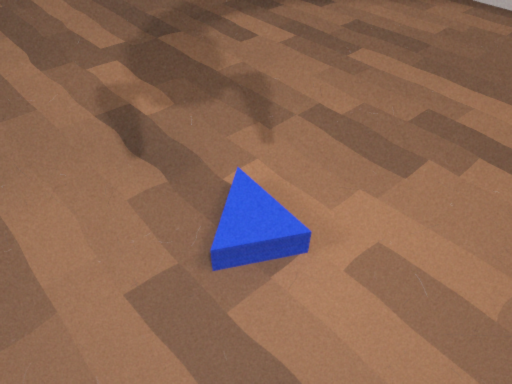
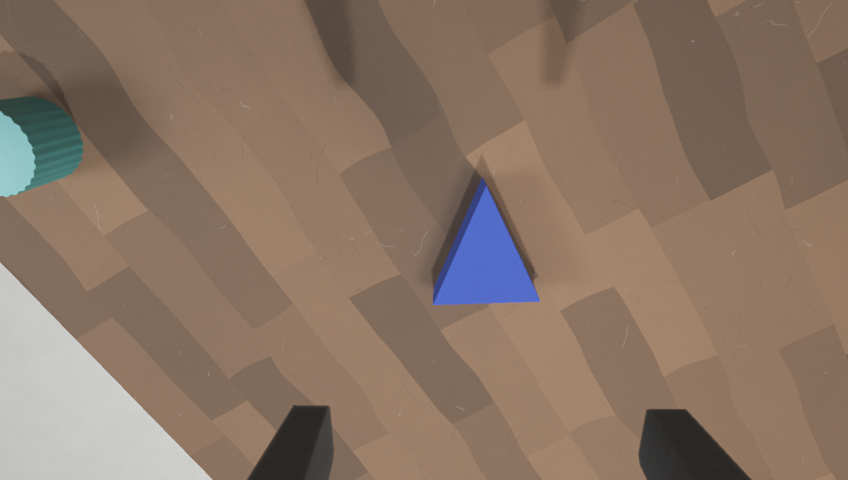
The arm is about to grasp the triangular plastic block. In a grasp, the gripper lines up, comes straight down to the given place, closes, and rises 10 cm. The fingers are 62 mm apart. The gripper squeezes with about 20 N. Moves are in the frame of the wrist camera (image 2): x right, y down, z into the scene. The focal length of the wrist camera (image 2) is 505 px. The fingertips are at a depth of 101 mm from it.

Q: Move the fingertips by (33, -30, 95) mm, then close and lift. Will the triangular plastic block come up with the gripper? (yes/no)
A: no

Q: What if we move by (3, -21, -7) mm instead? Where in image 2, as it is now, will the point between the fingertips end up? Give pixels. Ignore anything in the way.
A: (507, 334)

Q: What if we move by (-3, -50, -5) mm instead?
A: (472, 177)

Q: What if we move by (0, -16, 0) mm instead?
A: (485, 352)
